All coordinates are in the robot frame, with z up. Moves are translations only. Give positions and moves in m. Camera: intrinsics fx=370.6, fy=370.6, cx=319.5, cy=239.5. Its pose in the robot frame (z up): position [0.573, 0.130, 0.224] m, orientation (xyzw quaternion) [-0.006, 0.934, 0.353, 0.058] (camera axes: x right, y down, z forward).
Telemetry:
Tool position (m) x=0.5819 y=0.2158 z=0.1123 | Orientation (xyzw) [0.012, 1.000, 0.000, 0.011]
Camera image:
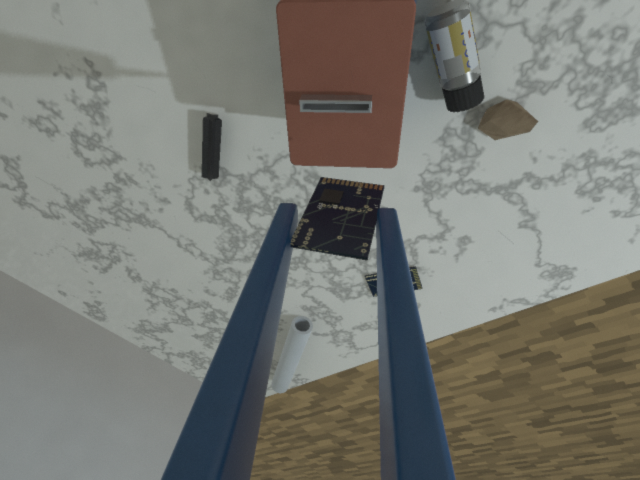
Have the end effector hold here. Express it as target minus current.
x=0.0000 y=0.0000 z=0.0000
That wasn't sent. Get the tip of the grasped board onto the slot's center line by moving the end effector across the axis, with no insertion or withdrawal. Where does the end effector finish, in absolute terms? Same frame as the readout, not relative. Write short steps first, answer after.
Now at x=0.5819 y=0.2158 z=0.1123
Move by x=0.0089 y=-0.0234 z=0.0000
x: 0.5819 + 0.0089 = 0.5908
y: 0.2158 - 0.0234 = 0.1924
z: 0.1123 + 0.0000 = 0.1123
Answer: x=0.5908 y=0.1924 z=0.1123
